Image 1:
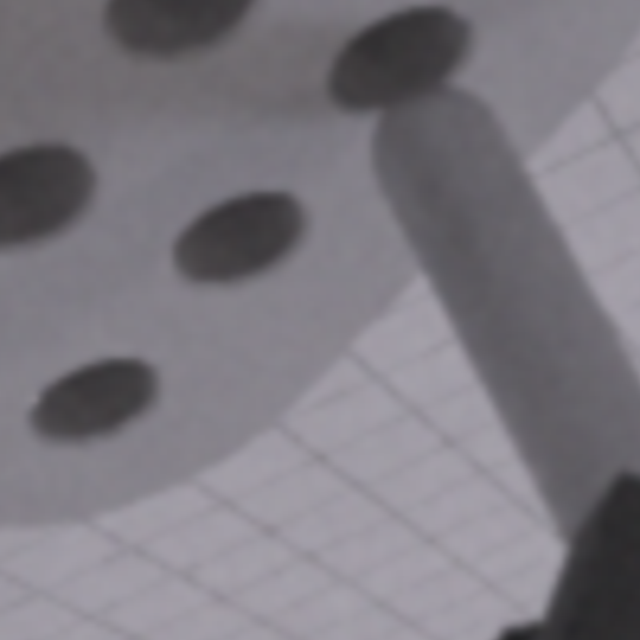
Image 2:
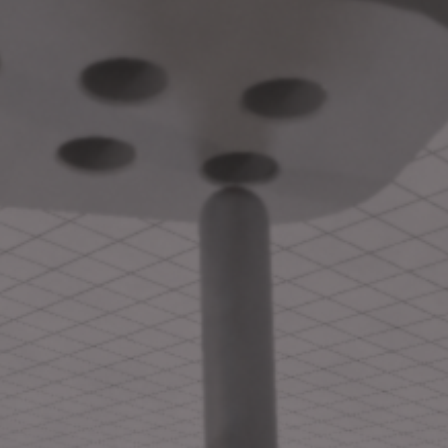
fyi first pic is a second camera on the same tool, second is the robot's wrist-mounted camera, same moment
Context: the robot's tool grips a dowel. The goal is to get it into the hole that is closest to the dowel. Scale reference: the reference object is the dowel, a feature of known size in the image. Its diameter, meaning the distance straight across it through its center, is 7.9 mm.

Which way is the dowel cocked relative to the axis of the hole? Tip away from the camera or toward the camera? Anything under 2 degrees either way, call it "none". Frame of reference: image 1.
none
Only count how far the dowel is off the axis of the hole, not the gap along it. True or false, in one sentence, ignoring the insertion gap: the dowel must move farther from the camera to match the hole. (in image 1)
False, it must not move farther from the camera.
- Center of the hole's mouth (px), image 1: x=401, y=63
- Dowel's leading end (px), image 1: x=412, y=103
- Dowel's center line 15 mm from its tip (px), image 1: x=521, y=306
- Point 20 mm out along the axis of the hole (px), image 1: x=548, y=336
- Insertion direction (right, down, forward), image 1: [-0.44, -0.82, 0.37]
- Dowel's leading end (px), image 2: x=233, y=190
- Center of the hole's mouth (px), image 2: x=240, y=170
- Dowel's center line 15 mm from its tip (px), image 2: x=237, y=319
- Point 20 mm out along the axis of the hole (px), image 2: x=245, y=343
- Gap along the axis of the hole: 2.2 mm
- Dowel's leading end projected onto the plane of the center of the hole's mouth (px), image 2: x=232, y=171
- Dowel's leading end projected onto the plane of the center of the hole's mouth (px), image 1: x=397, y=74
